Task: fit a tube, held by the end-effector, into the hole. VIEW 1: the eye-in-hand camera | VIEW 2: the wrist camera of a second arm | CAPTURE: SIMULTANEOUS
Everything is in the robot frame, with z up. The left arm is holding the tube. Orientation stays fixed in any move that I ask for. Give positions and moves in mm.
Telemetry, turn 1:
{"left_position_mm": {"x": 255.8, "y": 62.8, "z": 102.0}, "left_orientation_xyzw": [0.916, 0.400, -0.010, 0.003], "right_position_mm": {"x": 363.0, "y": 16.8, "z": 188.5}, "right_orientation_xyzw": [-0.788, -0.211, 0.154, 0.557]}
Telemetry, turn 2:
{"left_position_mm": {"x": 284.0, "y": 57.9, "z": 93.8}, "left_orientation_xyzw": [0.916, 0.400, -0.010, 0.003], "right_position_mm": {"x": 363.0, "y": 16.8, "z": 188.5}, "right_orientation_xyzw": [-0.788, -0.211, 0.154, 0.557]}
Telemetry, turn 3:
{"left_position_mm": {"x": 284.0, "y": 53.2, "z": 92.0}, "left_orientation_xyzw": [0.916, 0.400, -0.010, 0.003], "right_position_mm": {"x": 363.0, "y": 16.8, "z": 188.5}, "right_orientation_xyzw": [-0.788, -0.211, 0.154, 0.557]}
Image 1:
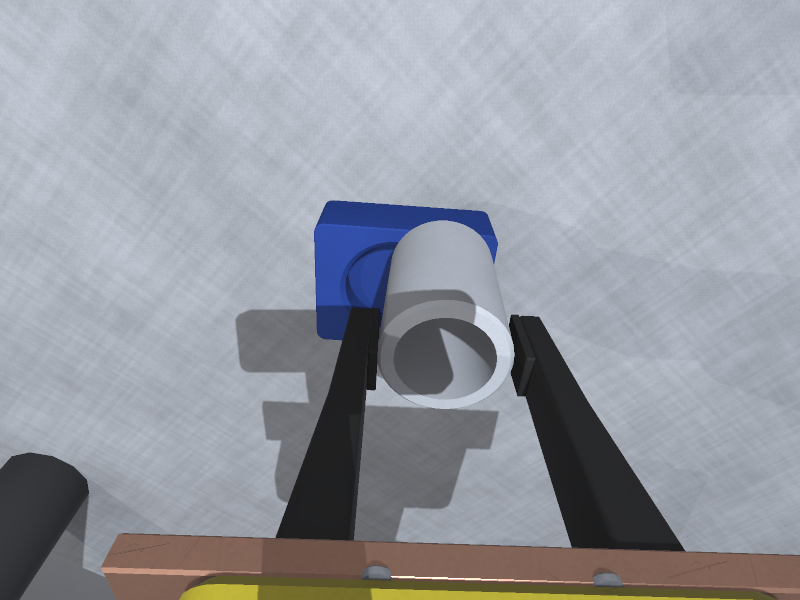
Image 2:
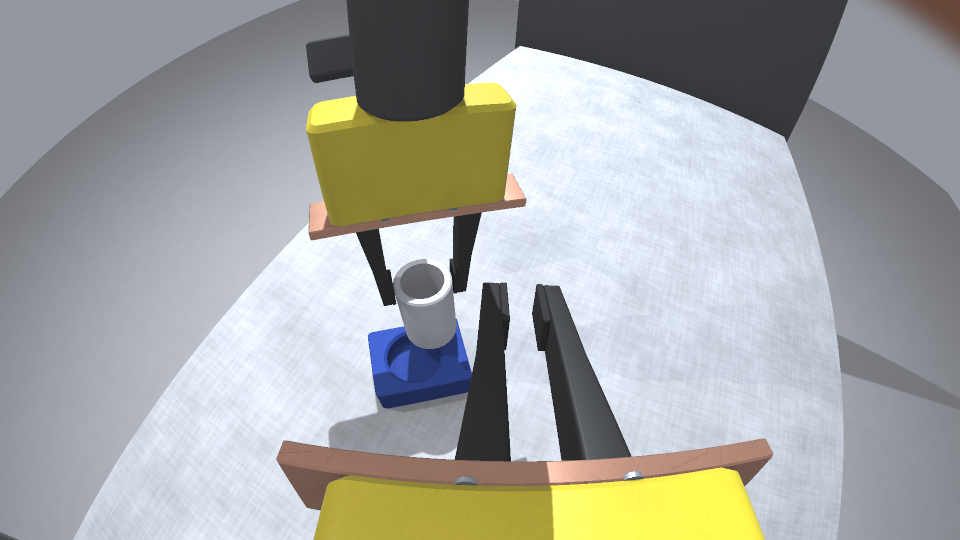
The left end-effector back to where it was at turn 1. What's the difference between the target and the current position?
{"x": -28.2, "y": 9.6, "z": 10.0}
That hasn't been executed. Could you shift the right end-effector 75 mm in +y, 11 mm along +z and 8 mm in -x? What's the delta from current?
{"x": -8.0, "y": 75.0, "z": 11.0}
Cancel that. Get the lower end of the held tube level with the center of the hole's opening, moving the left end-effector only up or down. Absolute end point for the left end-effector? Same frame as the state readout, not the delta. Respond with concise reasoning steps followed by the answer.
Now at {"x": 284.0, "y": 53.2, "z": 92.0}
Move by {"x": 0.0, "y": 0.0, "z": -8.9}
x: 284.0 + 0.0 = 284.0
y: 53.2 + 0.0 = 53.2
z: 92.0 - 8.9 = 83.1
Answer: {"x": 284.0, "y": 53.2, "z": 83.1}
